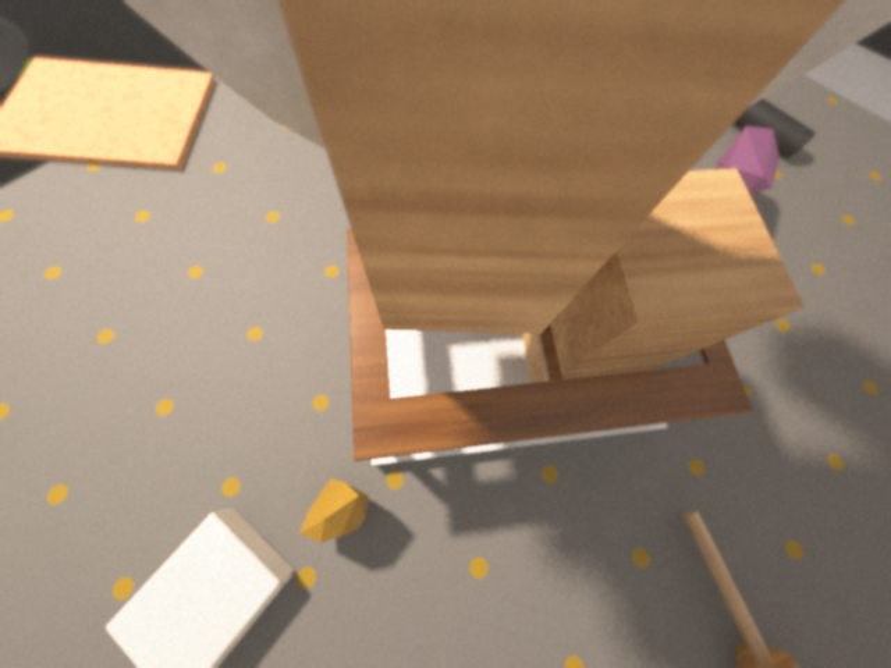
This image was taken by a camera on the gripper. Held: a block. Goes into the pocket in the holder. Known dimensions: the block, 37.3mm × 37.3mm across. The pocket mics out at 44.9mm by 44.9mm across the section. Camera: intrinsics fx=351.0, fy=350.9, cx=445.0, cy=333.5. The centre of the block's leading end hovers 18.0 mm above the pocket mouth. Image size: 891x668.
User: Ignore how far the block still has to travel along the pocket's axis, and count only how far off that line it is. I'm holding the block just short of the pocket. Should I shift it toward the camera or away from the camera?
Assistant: I should shift it toward the camera.
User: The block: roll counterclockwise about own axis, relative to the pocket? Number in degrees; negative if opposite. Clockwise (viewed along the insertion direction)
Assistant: -7
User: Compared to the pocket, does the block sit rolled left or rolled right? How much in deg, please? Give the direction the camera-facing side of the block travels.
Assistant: left, 7 degrees
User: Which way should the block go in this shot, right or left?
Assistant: It should go right.
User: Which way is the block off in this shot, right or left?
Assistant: It's off to the left.
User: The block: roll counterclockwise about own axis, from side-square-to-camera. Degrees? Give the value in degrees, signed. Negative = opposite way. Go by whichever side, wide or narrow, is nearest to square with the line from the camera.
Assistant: +10
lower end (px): [462, 263]
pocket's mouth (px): [461, 314]
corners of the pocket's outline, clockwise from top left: [380, 255], [520, 244], [550, 380], [390, 398]
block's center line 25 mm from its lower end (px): [475, 194]
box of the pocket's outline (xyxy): [380, 244, 550, 398]
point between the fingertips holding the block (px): [488, 131]
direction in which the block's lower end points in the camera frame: [-0.05, 0.34, 0.94]
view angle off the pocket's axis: 23 degrees
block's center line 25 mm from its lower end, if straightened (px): [475, 194]
